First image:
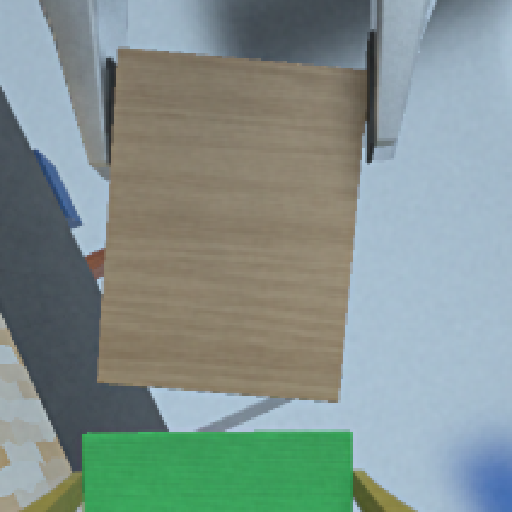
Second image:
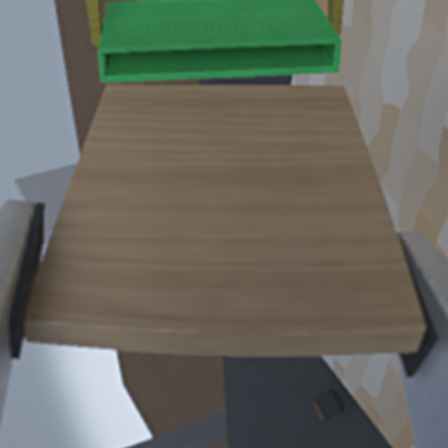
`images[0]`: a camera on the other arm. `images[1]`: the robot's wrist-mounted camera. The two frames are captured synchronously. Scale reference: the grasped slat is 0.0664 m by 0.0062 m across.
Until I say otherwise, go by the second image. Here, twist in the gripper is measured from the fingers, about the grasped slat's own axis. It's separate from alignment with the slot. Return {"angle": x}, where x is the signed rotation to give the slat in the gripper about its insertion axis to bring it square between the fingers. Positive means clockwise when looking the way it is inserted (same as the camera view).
{"angle": 9}
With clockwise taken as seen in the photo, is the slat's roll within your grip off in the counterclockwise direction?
Yes
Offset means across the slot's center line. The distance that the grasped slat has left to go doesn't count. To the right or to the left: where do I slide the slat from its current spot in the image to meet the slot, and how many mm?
To the right, 1.0 mm
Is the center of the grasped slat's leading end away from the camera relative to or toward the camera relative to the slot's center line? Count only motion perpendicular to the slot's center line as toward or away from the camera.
away
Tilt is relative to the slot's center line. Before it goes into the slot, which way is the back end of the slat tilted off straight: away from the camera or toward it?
The back end is tilted 3° toward the camera.
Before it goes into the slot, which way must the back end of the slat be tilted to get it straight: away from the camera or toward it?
The back end must be tilted 3° away from the camera.
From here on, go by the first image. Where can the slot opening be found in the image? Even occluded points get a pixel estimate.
(218,432)
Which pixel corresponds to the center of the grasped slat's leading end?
(218,392)
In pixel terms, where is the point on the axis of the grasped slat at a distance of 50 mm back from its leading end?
(232,208)
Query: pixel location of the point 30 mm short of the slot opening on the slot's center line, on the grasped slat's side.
(216,320)
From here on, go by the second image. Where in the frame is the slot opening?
(221,60)
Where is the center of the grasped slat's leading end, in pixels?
(225,94)
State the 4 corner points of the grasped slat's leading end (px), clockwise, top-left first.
(106,84), (343,85), (341,105), (108,103)
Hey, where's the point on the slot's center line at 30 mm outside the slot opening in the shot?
(233,114)
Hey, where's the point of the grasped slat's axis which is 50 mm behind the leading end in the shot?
(225,205)
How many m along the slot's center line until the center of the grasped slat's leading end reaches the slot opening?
0.0108 m
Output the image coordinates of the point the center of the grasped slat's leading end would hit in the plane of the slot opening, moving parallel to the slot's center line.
(221,76)
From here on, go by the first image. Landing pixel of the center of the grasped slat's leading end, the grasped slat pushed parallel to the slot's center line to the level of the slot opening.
(218,431)
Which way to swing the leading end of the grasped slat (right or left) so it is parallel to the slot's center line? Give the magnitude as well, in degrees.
right, 5 degrees
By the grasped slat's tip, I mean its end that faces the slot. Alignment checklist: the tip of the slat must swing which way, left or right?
right
